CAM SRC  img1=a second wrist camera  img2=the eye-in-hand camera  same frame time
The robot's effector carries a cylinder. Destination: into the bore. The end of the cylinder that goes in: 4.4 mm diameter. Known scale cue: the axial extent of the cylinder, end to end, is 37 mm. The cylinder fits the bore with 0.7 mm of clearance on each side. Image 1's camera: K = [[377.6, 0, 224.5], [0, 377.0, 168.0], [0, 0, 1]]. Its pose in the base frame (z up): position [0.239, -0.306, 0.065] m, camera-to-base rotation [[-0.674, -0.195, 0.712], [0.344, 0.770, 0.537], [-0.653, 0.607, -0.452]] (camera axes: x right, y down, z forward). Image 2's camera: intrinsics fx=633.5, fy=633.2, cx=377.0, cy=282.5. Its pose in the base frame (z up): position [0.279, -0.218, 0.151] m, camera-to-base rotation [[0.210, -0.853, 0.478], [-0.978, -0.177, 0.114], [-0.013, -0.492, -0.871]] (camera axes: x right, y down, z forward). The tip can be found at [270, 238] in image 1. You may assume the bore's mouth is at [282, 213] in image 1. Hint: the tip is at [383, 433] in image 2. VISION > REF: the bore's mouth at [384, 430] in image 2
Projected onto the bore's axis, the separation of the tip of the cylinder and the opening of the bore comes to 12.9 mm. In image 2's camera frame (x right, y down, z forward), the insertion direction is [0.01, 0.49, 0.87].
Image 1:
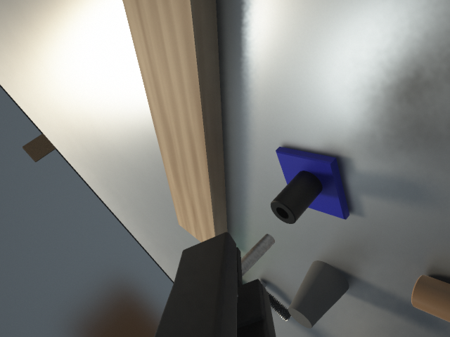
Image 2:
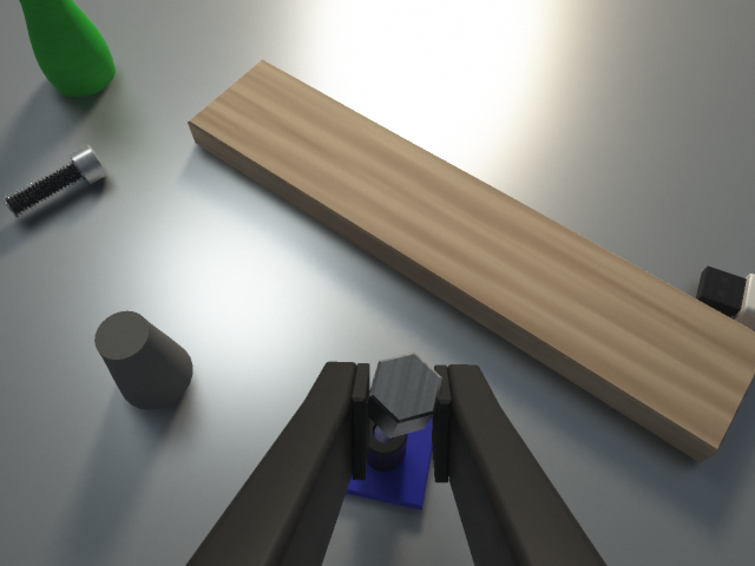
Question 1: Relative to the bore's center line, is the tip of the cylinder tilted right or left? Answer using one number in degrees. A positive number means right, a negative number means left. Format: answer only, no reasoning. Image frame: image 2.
-6

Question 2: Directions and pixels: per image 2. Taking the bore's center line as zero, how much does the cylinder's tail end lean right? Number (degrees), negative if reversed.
6

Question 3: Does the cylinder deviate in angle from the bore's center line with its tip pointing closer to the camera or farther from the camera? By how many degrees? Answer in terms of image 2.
farther, 4°

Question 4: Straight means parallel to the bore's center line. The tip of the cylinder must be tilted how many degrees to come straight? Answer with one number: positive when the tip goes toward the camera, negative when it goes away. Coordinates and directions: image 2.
+4°

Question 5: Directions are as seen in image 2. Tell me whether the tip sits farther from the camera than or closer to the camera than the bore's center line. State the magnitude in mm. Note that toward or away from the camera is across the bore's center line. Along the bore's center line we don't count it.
closer, 4 mm

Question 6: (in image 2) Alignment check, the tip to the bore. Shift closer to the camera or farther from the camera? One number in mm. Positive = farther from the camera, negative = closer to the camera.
4
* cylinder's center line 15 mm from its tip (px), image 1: [243, 266]
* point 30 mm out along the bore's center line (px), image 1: [231, 270]
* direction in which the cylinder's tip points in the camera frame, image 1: [0.67, -0.52, 0.54]
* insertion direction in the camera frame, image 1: [0.65, -0.61, 0.45]
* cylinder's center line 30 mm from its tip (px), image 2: [401, 397]
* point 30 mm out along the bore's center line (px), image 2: [383, 388]
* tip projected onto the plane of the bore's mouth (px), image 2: [384, 448]
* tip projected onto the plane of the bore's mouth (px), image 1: [290, 214]

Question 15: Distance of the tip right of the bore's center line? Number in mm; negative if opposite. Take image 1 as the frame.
3

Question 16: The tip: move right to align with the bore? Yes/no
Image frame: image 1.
no
